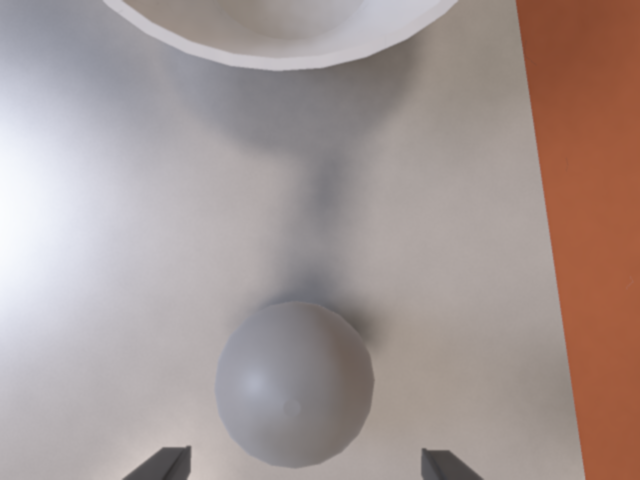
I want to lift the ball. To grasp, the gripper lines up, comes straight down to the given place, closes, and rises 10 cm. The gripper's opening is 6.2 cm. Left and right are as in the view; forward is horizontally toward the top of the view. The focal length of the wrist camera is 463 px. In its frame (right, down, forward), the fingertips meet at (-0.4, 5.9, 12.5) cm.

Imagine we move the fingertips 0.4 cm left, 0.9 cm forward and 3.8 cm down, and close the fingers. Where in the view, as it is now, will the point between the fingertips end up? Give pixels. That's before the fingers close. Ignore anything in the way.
(296, 384)

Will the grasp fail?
No

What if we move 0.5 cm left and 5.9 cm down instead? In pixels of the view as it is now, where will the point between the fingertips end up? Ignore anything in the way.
(296, 391)

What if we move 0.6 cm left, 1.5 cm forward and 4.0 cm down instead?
(291, 367)

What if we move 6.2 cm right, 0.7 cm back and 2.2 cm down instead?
(502, 449)

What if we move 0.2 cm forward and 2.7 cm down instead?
(307, 415)

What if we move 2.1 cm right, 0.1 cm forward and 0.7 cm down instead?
(381, 445)
